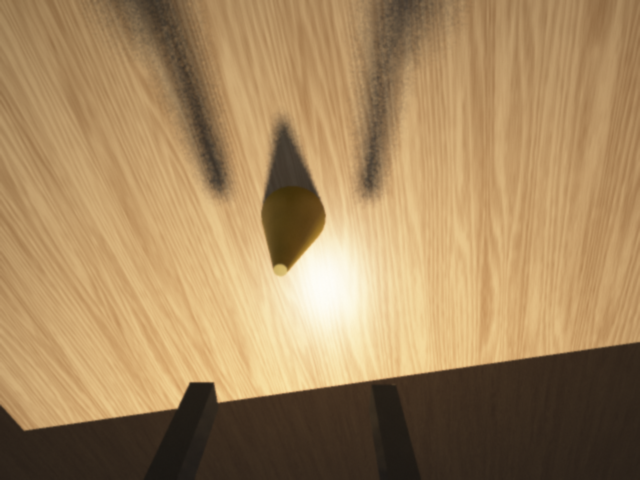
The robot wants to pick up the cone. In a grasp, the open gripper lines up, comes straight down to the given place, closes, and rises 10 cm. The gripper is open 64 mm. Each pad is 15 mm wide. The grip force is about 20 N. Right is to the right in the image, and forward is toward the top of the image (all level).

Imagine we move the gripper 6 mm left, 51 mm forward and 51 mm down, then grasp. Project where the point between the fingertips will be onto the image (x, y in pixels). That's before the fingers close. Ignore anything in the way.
(286, 234)

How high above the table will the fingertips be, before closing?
38 mm

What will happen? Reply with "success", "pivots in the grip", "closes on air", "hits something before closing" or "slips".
success
